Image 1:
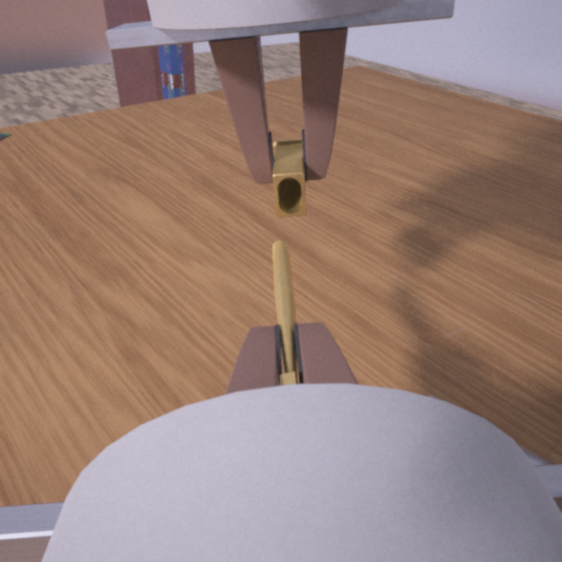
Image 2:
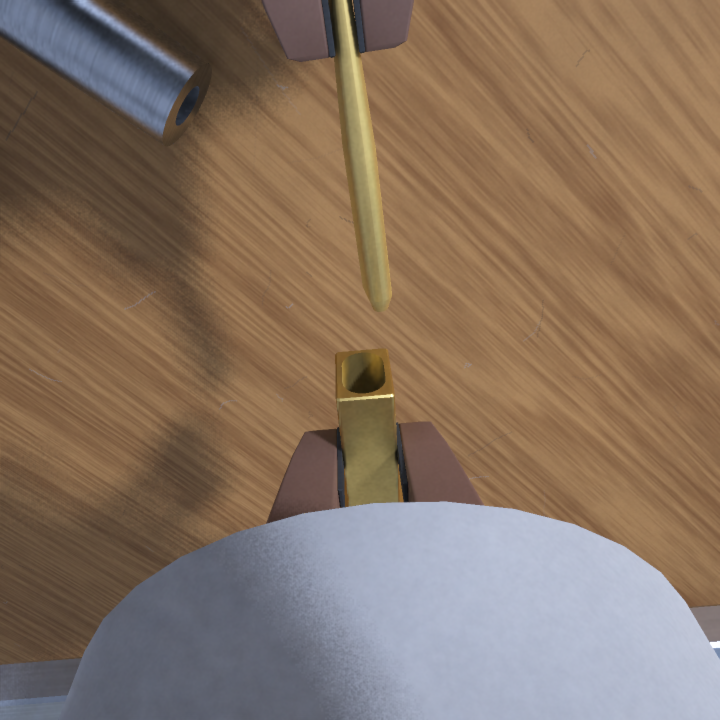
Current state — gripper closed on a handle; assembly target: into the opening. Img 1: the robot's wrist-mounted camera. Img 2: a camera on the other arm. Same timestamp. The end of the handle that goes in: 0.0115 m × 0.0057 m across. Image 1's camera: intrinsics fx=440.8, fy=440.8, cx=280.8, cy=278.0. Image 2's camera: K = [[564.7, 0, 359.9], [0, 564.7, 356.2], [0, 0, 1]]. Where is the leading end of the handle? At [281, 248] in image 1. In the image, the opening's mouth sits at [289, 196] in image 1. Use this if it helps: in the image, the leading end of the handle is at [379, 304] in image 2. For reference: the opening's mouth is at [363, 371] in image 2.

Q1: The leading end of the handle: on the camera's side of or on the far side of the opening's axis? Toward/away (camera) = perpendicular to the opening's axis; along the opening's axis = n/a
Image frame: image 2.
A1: far side

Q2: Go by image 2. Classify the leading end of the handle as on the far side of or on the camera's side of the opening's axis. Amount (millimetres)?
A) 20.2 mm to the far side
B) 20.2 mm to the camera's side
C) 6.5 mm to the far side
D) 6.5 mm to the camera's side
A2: A

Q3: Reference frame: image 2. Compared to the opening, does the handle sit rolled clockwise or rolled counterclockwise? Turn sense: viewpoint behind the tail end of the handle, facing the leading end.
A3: counterclockwise

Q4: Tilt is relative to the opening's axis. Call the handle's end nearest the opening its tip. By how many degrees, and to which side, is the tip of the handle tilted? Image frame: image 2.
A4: 3° to the right

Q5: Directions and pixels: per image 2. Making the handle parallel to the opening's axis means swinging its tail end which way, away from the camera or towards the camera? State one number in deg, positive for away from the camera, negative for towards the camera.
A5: 1

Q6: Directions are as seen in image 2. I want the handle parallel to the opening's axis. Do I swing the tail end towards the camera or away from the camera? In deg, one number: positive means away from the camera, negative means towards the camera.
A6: 1

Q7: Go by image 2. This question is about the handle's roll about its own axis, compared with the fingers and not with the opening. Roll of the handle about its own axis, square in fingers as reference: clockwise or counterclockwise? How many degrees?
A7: 10° counterclockwise

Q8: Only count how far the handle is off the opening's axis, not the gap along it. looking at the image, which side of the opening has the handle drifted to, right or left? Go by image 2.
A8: right

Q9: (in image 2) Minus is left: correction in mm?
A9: -4.6 mm
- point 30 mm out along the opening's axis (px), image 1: [289, 231]
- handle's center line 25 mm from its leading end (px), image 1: [283, 282]
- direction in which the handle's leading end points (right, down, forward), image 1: [-0.04, -0.54, 0.84]
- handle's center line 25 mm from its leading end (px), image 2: [366, 203]
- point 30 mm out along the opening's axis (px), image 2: [352, 240]
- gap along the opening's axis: 4.9 mm
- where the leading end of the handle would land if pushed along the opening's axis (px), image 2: [380, 322]
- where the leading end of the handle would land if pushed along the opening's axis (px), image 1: [281, 242]

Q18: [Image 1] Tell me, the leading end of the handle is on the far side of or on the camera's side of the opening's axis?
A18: far side

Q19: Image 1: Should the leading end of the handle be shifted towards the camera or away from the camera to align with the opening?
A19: towards
